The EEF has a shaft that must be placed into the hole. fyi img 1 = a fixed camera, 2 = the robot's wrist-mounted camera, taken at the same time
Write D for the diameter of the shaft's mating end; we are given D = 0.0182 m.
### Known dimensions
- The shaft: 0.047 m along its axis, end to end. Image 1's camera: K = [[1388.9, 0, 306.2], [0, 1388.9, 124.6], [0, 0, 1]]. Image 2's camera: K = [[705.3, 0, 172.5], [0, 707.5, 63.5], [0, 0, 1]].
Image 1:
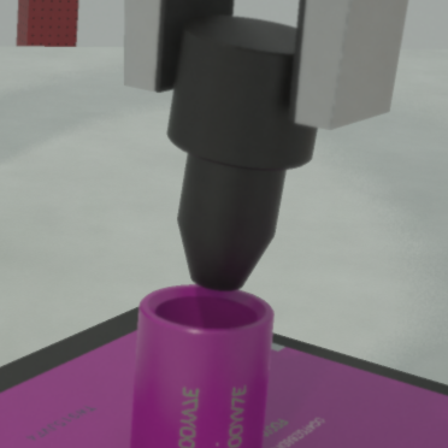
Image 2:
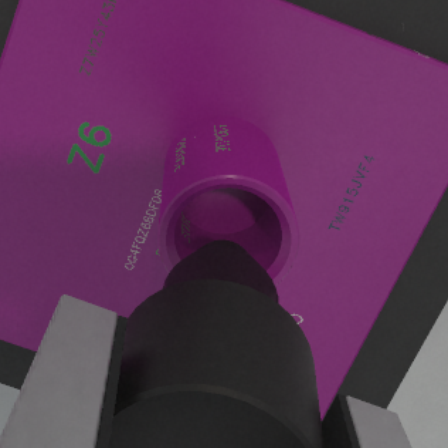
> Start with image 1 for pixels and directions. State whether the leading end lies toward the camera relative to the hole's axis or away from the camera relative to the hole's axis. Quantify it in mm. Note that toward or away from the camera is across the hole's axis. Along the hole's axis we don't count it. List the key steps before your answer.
Image 1: leading end at (217, 280), hole at (207, 306)
Image 2: leading end at (223, 266), hole at (228, 241)
Let g be the gap along the axis, d the offset away from image 1's camera, and s the offset to the right in image 1
s ≈ 1.4 mm
In image 1 it looks 5.0 mm out along the axis: 0.94 g + 0.35 d = 5.0
In image 2 it looks 4.0 mm out along the axis: 0.5 g + 0.86 d + 0.08 s = 4.0
Solving: g = 4.6 mm, d = 1.8 mm
Answer: Away, 1.8 mm
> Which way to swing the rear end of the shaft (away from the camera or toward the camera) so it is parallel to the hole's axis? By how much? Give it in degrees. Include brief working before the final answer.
If it were straight, the shaft would be seen about 71° from end-on
It's seen about 68° from end-on
Its rear end leans 71 - 68 = 3° toward the camera, so its leading end points away from the camera
Answer: Away, 3°
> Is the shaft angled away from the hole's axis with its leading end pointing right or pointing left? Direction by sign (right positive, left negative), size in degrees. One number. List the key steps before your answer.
Leading end at (217, 280)
30 mm back along its center line: (243, 126)
If it were straight, that would be at (229, 122)
The difference has a component of 13.5 px right
At about 5.57 px/mm, that's 13.5 / 5.57 = 2.4 mm
Its rear end leans asin(2.4 / 30) = 5° that way, so its leading end points left
Answer: -5
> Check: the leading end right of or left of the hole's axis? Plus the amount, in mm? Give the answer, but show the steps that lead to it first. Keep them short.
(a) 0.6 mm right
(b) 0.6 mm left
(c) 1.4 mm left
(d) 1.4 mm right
Leading end at (217, 280), hole at (207, 306)
Gap along the axis ≈ 4.6 mm
Pushed straight in, it lands at (215, 303)
Its miss has a component of 7.8 px right
Scale that way ≈ 5.41 px/mm
Offset = 7.8 / 5.41 = 1.4 mm
Answer: d
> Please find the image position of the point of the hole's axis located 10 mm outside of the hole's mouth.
(211, 255)
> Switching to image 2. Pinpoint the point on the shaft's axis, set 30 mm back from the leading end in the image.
(211, 386)
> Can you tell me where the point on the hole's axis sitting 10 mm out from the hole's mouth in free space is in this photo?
(231, 273)
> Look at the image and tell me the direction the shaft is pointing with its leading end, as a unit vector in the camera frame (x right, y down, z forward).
[0.12, -0.23, 0.97]
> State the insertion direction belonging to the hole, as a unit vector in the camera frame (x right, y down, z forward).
[0.03, -0.27, 0.96]
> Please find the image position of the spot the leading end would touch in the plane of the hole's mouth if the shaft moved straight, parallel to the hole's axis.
(222, 252)
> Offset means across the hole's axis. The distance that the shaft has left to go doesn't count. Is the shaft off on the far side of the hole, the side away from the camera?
Yes
